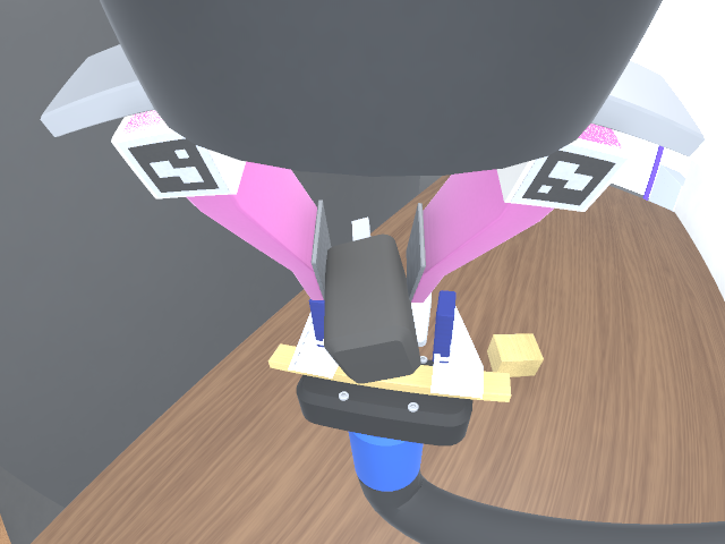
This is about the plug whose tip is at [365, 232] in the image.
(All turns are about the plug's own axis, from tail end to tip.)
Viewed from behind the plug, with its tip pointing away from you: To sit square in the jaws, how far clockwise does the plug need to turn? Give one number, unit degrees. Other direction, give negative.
17
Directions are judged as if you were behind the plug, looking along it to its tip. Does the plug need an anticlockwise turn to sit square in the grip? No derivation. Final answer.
no
